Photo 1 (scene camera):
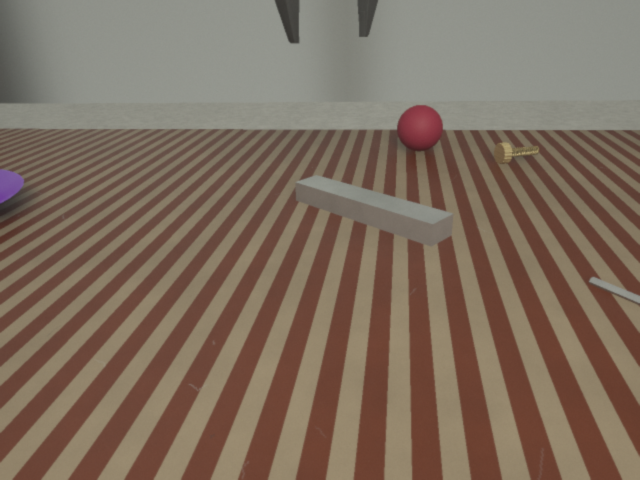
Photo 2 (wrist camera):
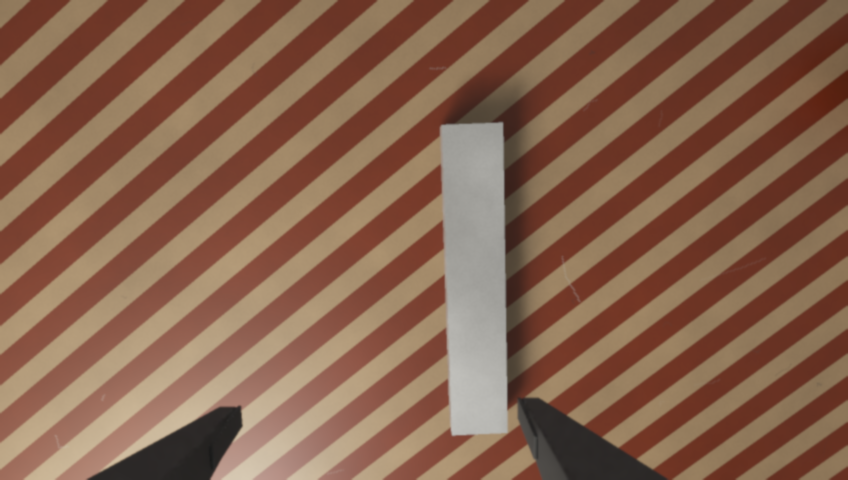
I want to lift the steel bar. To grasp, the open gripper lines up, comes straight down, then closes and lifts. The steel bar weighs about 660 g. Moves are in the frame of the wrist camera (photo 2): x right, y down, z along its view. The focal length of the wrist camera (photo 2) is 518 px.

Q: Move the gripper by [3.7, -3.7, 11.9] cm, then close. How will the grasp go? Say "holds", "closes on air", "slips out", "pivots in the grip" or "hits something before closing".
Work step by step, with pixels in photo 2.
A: Open fingertips: [410, 250] and [550, 246]
Their height above the table: 2.6 cm
Way in: clear.
Between the pads: nothing. They close 0.7 cm short of it.
Answer: closes on air

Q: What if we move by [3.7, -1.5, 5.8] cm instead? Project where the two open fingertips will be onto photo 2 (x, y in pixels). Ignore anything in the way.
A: [406, 315] and [593, 310]
